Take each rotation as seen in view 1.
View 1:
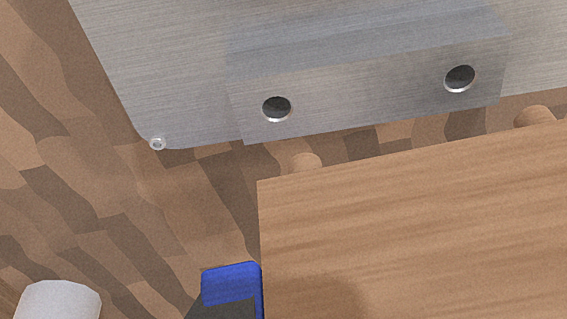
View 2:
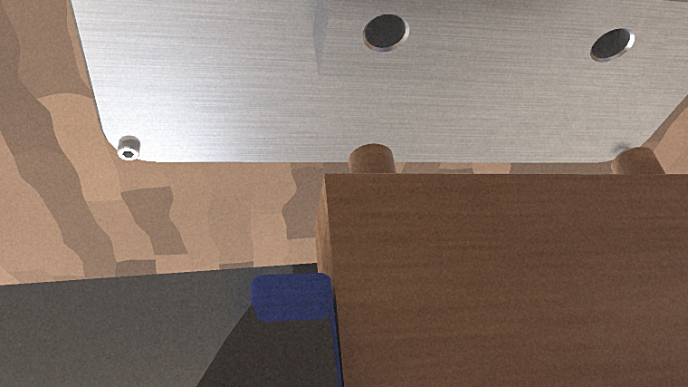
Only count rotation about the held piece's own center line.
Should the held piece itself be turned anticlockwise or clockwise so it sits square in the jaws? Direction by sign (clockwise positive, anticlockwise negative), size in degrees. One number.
-2
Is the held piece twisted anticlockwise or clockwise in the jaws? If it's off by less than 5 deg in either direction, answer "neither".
neither
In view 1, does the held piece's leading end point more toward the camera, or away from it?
away
